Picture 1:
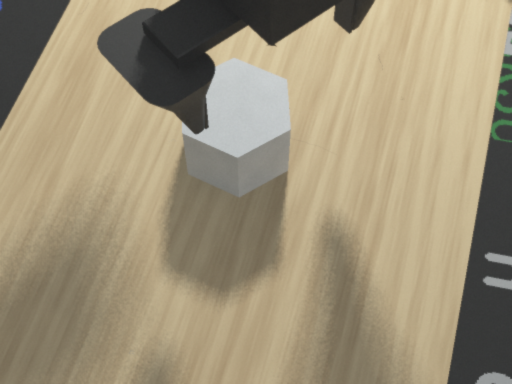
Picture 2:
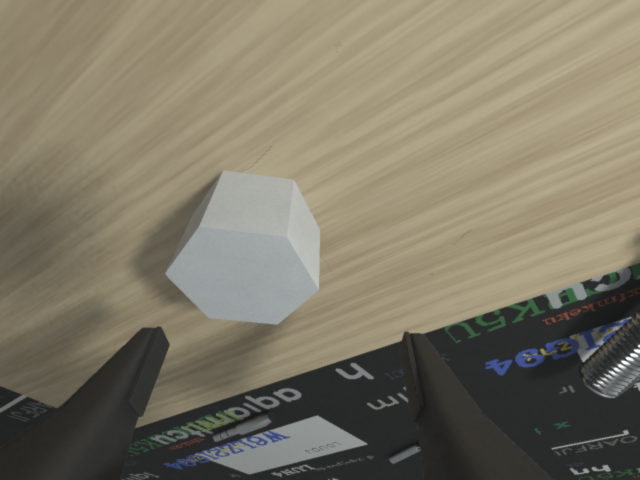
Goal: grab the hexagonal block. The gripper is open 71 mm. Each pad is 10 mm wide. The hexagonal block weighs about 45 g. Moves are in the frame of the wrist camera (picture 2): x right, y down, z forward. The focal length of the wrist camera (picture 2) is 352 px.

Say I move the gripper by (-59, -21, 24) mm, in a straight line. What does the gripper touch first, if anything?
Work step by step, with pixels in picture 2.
Path of the gripper's tip: (283, 337) to (132, 262)
Height above the table: 48 mm to 16 mm
After 36 mm, a finger hits the hexagonal block at (301, 304).
Answer: The hexagonal block

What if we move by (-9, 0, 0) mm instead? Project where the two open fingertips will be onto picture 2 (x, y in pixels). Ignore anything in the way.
(137, 335) and (372, 340)

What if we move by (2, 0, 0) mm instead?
(171, 335) and (406, 340)

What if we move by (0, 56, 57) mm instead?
(220, 421) and (372, 424)

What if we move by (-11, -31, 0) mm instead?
(130, 232) and (365, 238)

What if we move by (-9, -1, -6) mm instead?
(124, 338) and (373, 343)

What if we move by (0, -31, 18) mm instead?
(188, 233) and (389, 238)

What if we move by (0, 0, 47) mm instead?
(213, 305) and (376, 309)

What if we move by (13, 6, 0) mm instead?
(210, 356) and (445, 361)
